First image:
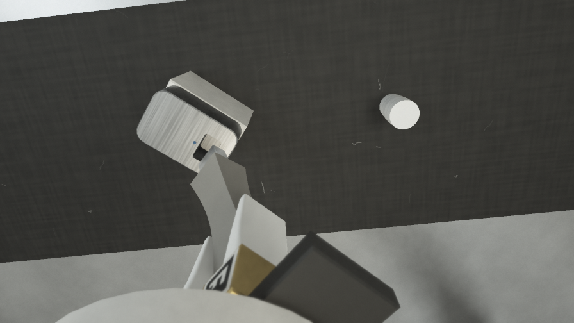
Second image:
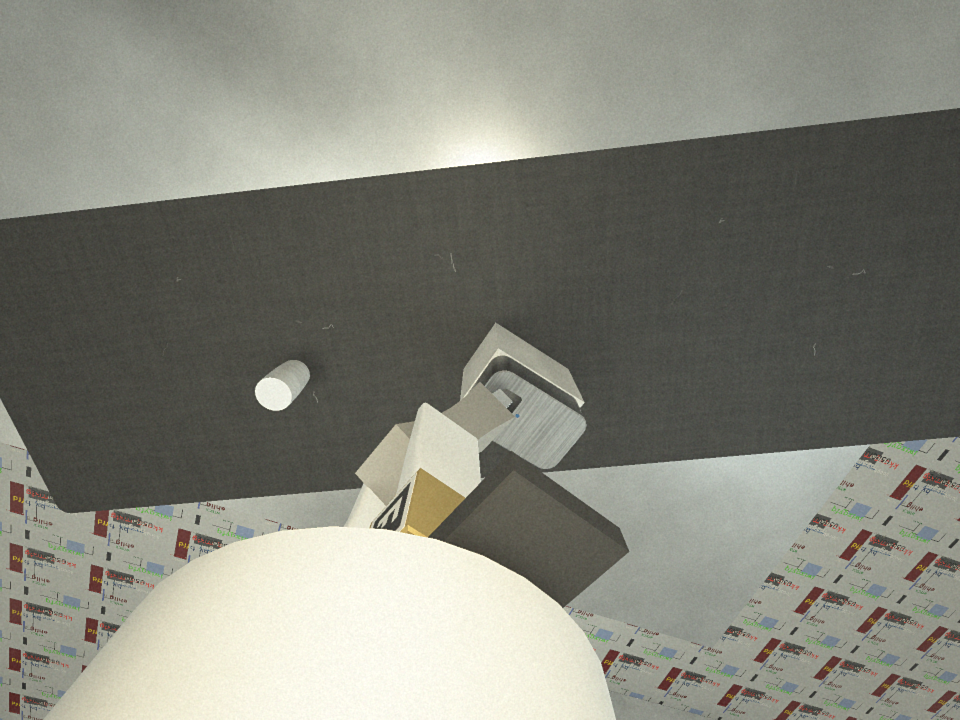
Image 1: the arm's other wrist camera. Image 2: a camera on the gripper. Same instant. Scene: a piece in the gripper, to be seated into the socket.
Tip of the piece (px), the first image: (211, 157)
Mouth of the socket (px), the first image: (206, 149)
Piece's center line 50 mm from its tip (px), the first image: (230, 208)
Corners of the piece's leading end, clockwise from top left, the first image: (212, 144), (224, 150), (210, 169), (198, 164)
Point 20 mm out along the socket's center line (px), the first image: (198, 161)
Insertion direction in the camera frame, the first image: [0.00, -0.35, 0.94]
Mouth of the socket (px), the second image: (503, 407)
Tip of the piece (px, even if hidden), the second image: (496, 406)
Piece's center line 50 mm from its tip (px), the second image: (452, 437)
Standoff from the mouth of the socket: 5.3 mm
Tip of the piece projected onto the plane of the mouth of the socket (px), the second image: (495, 401)
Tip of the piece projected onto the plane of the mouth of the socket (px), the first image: (213, 154)
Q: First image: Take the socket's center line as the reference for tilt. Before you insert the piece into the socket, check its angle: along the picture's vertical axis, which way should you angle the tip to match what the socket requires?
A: Down
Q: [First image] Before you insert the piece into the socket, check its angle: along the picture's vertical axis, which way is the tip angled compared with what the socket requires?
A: Up
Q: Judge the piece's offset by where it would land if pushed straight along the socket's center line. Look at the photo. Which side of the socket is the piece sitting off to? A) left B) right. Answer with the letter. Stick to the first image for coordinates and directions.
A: B
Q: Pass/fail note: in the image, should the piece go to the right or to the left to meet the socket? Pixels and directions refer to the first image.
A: To the left
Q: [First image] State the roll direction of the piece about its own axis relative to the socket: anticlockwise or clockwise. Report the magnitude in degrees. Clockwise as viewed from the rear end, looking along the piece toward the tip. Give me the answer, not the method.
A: Clockwise, 6°
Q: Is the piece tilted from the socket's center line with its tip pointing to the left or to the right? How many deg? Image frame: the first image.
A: Left, 21°
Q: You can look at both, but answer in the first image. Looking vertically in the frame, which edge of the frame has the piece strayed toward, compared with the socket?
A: The bottom edge
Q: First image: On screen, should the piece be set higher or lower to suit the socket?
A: higher
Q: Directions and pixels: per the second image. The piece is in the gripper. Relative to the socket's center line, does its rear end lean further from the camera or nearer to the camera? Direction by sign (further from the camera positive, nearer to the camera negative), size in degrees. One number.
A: -14
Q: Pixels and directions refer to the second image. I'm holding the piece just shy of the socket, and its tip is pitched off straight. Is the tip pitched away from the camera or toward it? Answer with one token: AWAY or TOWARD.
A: AWAY
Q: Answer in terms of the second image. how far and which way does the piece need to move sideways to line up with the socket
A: 3.4 mm right
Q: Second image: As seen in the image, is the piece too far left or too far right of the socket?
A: Too far left
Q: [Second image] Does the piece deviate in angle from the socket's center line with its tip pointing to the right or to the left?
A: Right
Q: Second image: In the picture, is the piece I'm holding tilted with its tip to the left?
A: No
